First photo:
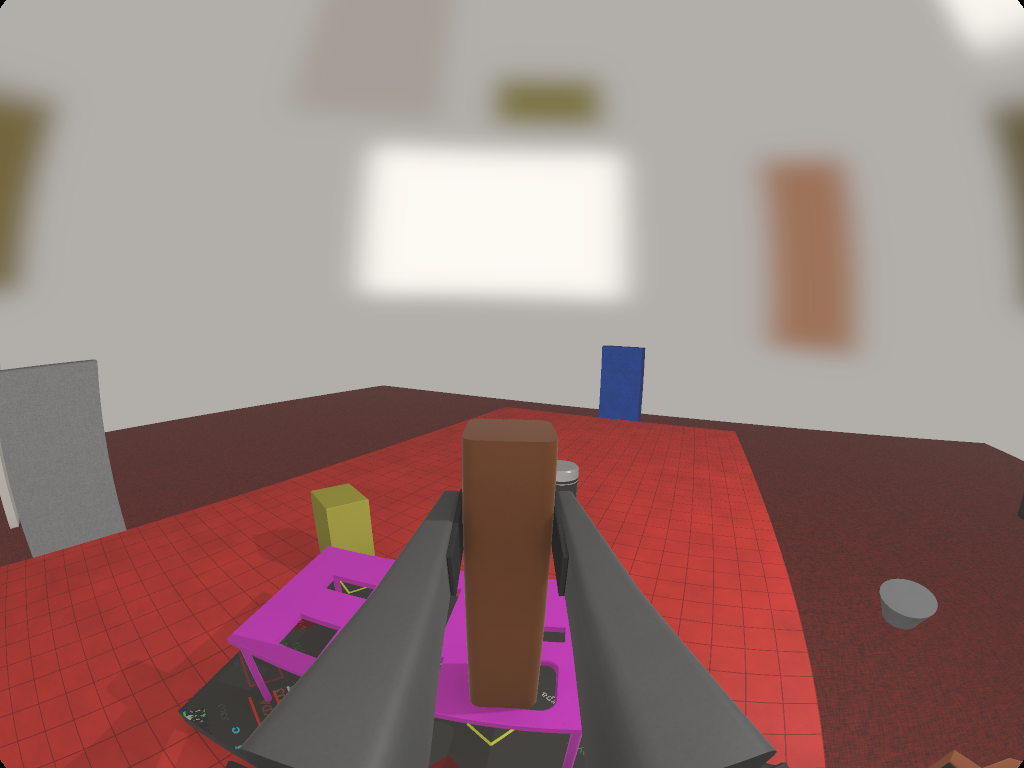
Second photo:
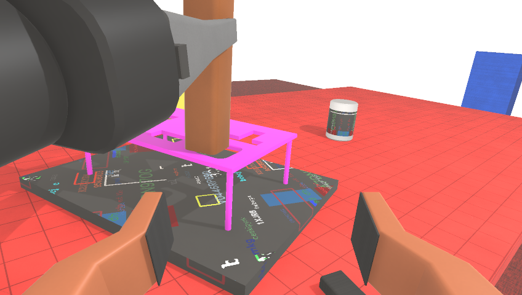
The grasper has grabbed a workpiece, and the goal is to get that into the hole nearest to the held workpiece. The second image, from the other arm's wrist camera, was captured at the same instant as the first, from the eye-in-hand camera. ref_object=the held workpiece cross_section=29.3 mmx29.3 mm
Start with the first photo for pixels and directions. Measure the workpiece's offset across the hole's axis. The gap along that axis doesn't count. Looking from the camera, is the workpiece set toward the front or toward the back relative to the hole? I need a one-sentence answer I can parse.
It is set toward the front.
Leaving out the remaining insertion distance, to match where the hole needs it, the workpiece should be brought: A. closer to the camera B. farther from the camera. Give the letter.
B
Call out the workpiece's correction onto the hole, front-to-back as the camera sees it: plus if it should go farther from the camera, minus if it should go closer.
+3 mm
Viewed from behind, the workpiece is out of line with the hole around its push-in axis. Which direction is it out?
Counterclockwise
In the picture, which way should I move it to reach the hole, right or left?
right
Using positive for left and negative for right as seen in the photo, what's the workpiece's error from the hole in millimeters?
+8 mm
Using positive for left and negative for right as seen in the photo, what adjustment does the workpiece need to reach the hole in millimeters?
-8 mm
